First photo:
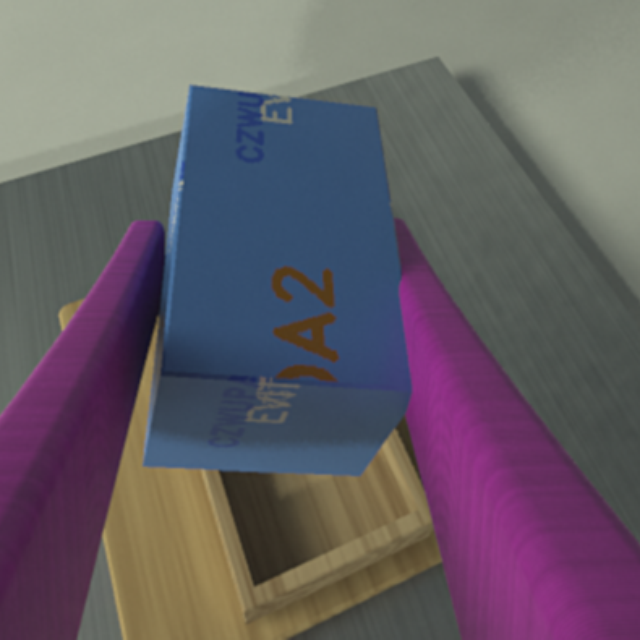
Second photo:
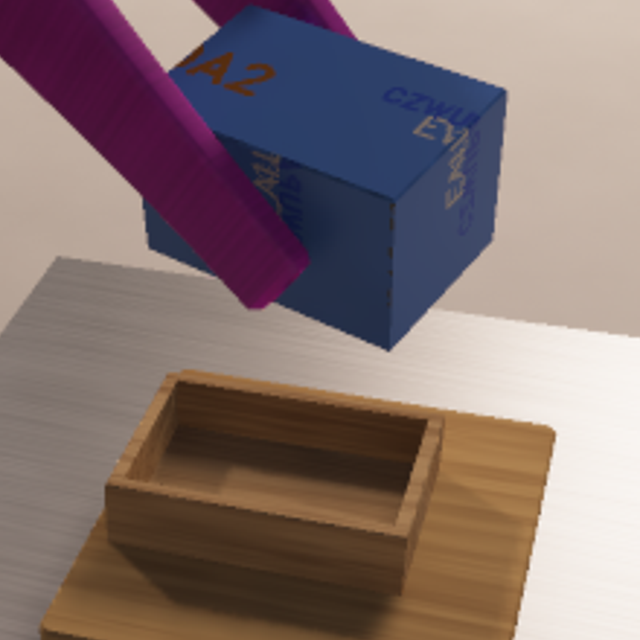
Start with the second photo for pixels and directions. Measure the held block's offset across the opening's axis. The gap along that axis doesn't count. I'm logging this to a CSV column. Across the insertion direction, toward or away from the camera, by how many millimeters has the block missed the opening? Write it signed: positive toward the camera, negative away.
-5.0
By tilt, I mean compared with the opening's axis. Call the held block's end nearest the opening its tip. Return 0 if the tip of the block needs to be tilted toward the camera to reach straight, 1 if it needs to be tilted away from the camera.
0
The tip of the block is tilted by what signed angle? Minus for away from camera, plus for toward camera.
-10°
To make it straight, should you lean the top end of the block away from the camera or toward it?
away
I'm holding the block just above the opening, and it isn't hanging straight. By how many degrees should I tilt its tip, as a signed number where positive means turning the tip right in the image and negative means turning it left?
-3°
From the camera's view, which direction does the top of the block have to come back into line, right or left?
Right
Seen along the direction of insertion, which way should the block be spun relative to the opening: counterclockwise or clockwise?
It should be spun counterclockwise.
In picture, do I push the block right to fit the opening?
No
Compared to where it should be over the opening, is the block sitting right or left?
right
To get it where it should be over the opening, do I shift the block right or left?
left
